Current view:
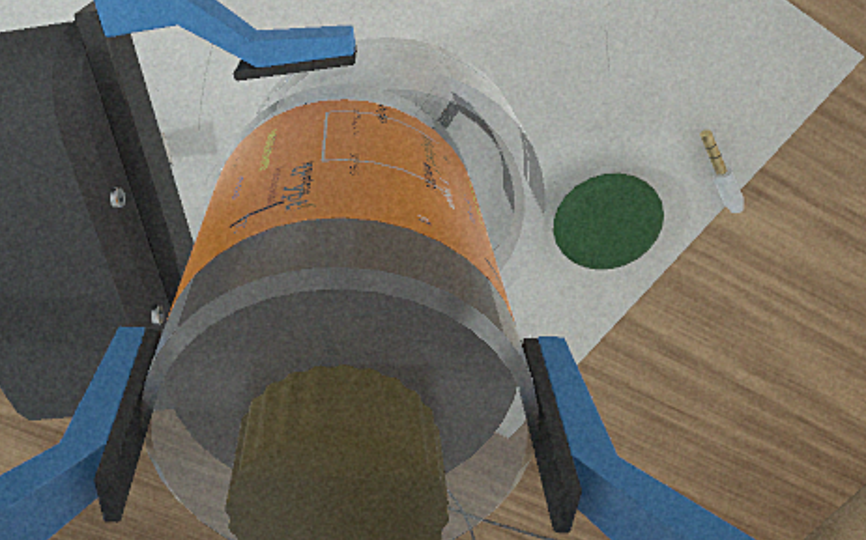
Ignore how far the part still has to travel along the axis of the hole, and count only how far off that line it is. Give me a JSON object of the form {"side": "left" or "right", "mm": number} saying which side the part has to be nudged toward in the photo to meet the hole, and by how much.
{"side": "right", "mm": 10}
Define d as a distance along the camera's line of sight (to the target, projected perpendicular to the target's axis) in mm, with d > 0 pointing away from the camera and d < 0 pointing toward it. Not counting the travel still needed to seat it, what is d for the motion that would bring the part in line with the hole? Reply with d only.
6
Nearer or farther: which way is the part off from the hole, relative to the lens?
Nearer
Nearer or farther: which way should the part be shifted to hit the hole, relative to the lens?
Farther
